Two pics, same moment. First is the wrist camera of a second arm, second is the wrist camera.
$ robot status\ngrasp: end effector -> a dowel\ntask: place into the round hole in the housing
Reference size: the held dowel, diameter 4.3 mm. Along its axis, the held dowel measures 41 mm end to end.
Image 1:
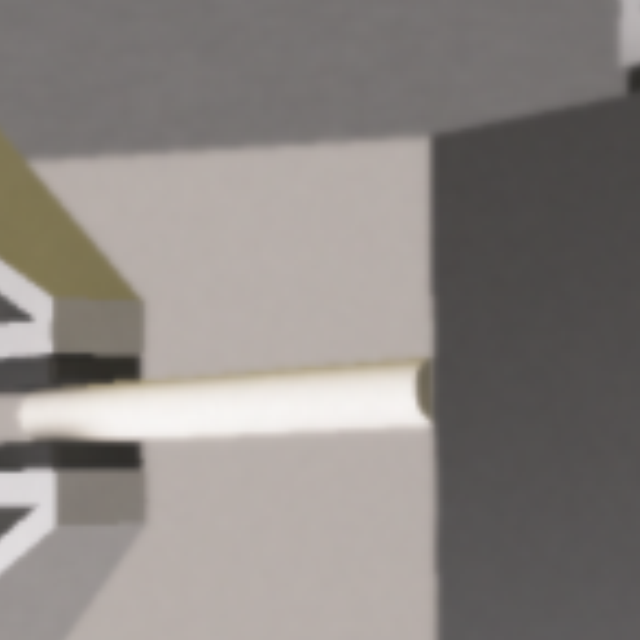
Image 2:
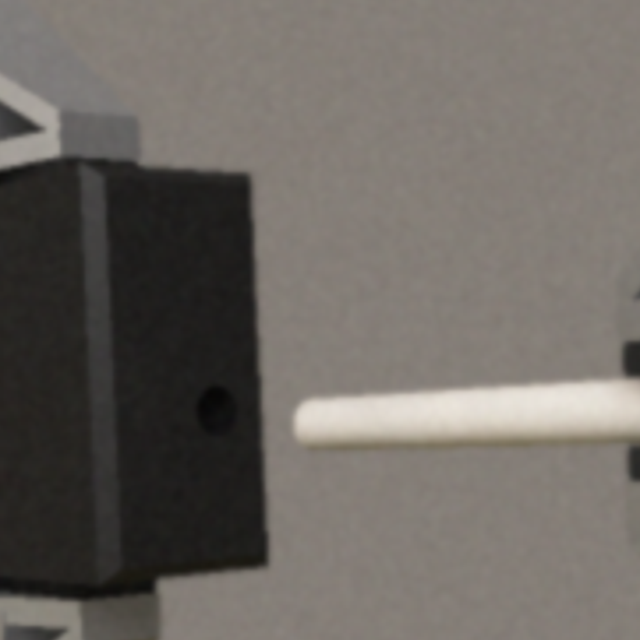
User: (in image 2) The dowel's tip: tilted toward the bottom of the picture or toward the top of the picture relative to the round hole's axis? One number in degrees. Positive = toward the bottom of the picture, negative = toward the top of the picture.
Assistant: 0
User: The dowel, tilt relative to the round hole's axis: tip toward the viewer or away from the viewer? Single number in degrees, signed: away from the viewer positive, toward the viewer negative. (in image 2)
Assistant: 1
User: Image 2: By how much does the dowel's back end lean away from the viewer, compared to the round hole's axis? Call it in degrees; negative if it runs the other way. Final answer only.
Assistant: -1
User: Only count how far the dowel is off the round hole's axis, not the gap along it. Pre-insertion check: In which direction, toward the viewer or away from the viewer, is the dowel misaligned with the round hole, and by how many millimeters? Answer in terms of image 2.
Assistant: Away from the viewer, 1.2 mm
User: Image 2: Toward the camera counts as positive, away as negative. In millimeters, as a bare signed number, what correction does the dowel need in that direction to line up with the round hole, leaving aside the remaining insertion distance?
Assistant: 1.2
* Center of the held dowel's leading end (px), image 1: x=437, y=390
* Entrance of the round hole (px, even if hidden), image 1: x=569, y=408
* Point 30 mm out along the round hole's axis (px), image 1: x=217, y=426
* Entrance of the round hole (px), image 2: x=216, y=411
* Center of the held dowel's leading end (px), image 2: x=313, y=425
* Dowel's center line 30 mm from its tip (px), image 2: x=620, y=411
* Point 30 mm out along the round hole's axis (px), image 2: x=483, y=395
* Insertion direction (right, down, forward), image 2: [-0.53, 0.03, 0.85]
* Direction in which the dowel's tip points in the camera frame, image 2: [-0.52, 0.03, 0.86]
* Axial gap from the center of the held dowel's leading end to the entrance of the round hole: 10.9 mm
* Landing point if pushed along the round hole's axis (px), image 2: x=228, y=428
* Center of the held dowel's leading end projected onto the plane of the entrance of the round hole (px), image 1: x=582, y=380
